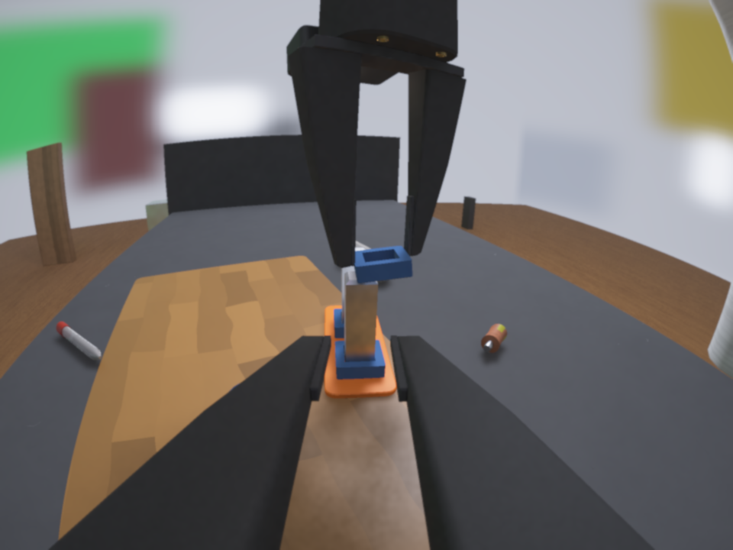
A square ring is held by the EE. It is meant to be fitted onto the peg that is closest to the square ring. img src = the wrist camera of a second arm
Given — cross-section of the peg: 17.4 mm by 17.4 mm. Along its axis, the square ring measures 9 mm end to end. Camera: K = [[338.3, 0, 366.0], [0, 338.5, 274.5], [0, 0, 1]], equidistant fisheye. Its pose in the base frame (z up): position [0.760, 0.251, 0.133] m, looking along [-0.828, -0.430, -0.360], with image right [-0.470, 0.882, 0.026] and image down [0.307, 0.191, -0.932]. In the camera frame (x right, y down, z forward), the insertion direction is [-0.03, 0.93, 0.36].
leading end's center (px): (381,271)
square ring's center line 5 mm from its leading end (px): (380,262)
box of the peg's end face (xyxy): [347, 271, 374, 280]
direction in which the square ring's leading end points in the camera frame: [0.09, 0.93, 0.34]
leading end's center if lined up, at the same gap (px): (360,271)
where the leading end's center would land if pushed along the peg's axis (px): (381,275)
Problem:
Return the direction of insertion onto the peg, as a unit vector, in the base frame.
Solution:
[0.00, 0.00, -1.00]
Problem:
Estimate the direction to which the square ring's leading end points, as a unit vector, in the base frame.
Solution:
[-0.04, 0.11, -0.99]
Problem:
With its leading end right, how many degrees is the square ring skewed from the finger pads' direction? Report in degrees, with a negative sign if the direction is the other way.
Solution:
5
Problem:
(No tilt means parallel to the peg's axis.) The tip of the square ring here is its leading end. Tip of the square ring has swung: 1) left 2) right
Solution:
2
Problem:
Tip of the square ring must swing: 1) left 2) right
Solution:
1
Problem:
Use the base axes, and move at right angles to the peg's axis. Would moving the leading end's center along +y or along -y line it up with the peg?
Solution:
-y
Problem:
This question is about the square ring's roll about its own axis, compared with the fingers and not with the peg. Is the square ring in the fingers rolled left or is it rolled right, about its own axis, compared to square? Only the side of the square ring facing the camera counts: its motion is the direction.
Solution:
left
